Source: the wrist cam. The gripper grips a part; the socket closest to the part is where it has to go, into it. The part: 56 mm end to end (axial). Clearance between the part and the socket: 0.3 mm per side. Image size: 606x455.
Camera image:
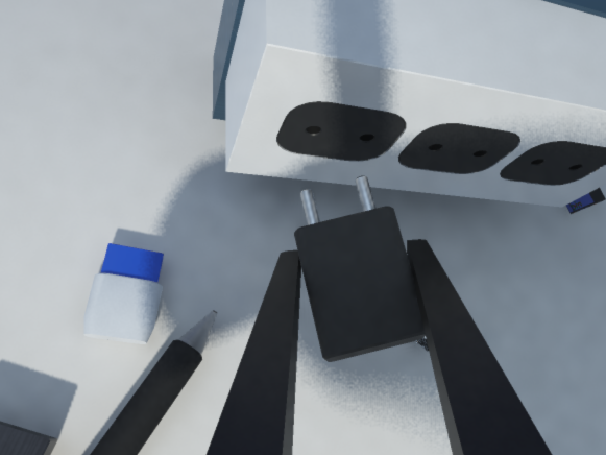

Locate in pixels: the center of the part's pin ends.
(333, 184)

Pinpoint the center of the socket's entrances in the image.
(340, 134)

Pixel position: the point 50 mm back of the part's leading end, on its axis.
(370, 329)

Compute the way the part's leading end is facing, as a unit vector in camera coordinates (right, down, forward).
[-0.24, -0.94, 0.25]

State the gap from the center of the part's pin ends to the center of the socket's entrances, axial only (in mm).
14.9 mm

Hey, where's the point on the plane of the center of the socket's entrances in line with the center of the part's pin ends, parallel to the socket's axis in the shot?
(330, 145)

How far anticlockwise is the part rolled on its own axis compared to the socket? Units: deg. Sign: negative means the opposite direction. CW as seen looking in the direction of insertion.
23.0

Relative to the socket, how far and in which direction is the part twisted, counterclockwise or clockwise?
It's twisted 23.0° counterclockwise.

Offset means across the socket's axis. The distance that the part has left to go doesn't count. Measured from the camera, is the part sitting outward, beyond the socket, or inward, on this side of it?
Outward

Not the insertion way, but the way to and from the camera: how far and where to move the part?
6.6 mm closer to the camera

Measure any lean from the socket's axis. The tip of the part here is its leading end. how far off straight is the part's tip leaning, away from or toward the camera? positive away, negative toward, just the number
-2.4°

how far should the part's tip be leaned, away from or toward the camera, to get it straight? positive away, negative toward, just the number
+2.4°

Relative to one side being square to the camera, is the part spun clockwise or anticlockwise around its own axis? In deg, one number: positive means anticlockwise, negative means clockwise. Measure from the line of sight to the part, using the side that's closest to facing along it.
-2.7

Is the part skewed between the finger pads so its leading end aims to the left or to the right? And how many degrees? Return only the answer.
Left, 9.3°

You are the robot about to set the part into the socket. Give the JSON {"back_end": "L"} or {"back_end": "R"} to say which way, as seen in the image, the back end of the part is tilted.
{"back_end": "R"}

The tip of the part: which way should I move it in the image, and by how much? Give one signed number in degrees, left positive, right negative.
-10.1°

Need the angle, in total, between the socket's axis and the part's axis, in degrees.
10.4°
